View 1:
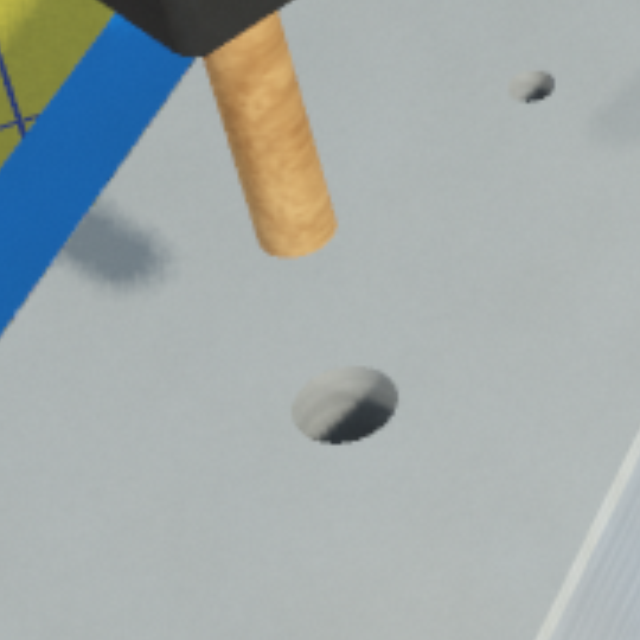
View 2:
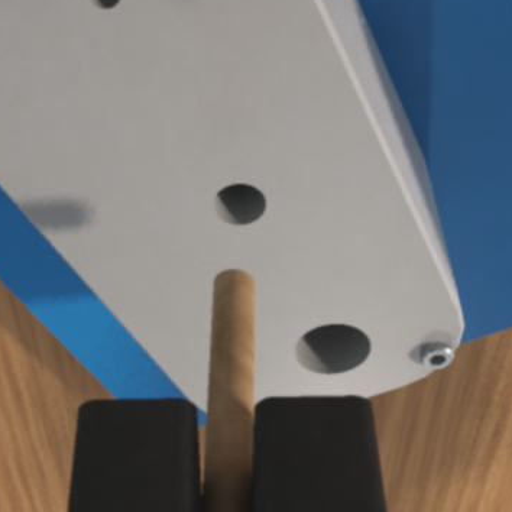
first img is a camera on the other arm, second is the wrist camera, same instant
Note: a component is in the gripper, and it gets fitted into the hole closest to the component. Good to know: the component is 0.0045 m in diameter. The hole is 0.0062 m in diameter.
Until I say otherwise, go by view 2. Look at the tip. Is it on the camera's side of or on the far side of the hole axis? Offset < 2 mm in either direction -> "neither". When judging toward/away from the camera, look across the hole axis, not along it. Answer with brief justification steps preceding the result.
View 2: tip at (234, 284), hole at (239, 204)
View 1: tip at (297, 230), hole at (344, 404)
Let g be the gap along the axis, d the offset away from view 2's camera, and s the offset to the right in view 2
s ≈ -0.9 mm
In view 2 it looks 8.3 mm out along the axis: 0.64 g + 0.77 d = 8.3
In view 1 it looks 10.0 mm out along the axis: 0.71 g - 0.36 d - 0.61 s = 10.0
Solving: g = 13.2 mm, d = -0.2 mm
Answer: neither

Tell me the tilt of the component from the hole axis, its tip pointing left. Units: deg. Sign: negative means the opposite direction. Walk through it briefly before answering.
Tip at (234, 284)
20 mm back along its center line: (229, 437)
If it were straight, that would be at (238, 436)
The difference has a component of 9.1 px left
At about 10.79 px/mm, that's 9.1 / 10.79 = 0.8 mm
Its rear end leans asin(0.8 / 20) = 2° that way, so its tip points right
Answer: -2

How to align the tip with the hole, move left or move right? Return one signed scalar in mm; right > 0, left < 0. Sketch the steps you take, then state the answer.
Tip at (234, 284), hole at (239, 204)
Gap along the axis ≈ 13.2 mm
Pushed straight in, it lands at (232, 203)
Its miss has a component of 7.5 px left
Scale that way ≈ 8.64 px/mm
Offset = 7.5 / 8.64 = 0.9 mm
Answer: +0.9
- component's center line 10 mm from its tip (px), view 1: (257, 93)
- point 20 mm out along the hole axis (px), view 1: (280, 149)
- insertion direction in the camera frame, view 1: [0.06, 0.75, 0.66]
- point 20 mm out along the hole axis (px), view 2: (244, 332)
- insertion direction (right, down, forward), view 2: [-0.02, -0.77, 0.64]
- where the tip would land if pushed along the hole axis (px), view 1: (338, 395)
